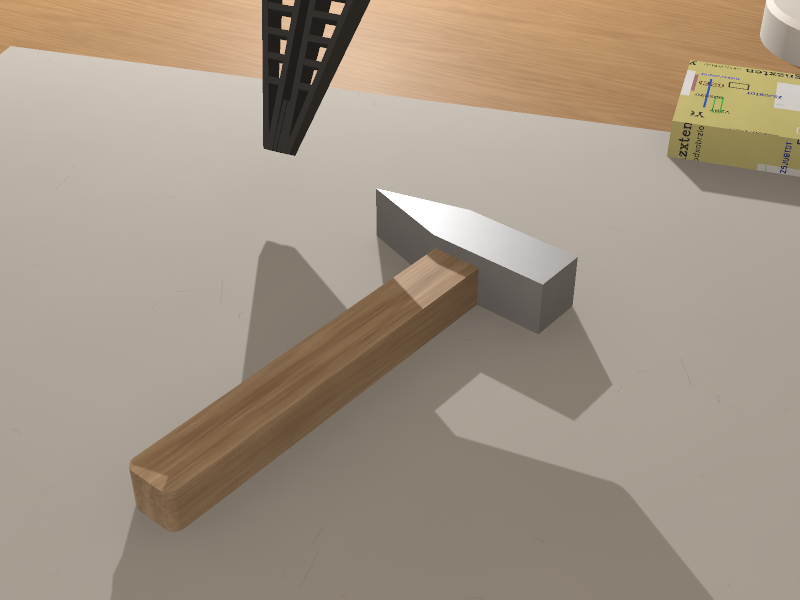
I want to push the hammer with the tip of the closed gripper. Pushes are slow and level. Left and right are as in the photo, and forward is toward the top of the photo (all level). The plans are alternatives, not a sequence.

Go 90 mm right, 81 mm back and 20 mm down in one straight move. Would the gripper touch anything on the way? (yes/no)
yes

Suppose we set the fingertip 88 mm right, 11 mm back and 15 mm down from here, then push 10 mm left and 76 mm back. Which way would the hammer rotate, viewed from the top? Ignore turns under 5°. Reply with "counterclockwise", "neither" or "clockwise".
neither

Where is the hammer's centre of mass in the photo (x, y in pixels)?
(466, 270)

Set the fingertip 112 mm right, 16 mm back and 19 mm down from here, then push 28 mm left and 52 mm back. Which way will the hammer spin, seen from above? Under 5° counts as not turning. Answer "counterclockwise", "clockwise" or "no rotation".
no rotation

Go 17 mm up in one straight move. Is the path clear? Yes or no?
Yes
